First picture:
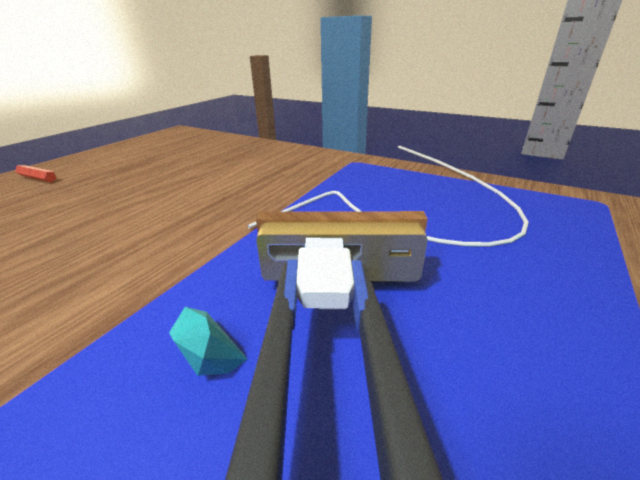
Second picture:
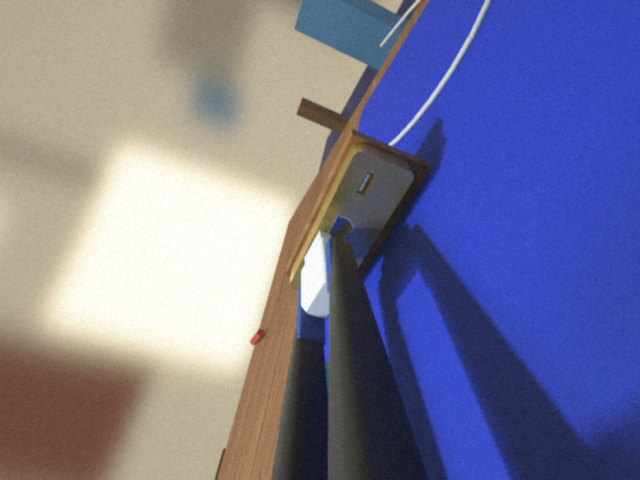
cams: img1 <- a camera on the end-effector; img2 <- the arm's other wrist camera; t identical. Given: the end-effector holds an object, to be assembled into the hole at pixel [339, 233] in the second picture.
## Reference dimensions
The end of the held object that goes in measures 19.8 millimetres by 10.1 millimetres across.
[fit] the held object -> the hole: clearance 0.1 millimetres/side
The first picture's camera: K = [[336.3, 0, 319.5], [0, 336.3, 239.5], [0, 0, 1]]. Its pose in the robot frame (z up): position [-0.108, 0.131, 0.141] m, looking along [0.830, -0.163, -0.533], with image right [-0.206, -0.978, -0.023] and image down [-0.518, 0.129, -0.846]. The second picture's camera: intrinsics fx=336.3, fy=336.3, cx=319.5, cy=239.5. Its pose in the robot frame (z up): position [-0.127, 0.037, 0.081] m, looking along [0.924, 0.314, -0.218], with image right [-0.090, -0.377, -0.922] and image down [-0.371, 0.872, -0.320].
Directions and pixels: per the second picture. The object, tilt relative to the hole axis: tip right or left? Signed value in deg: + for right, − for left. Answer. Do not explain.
-3
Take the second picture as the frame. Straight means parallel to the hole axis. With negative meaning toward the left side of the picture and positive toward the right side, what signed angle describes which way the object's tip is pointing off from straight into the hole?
-3°
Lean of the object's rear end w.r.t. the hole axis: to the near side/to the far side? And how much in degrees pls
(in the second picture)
1° to the near side
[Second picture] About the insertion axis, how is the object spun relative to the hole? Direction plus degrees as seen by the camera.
CW 3°
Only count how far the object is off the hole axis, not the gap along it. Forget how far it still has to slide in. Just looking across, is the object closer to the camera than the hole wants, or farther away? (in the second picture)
farther away
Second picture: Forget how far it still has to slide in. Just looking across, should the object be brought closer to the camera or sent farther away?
closer
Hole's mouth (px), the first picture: [342, 252]
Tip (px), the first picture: [323, 245]
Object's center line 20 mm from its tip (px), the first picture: [324, 268]
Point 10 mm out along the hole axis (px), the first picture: [343, 263]
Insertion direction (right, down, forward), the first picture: [0.04, -0.53, 0.84]
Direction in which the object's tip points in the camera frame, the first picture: [-0.01, -0.57, 0.82]
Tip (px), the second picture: [320, 247]
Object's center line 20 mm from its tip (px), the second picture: [322, 269]
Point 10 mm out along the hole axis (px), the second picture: [339, 244]
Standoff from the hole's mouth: 2.8 mm
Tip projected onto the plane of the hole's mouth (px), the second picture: [320, 244]
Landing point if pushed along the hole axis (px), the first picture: [323, 242]
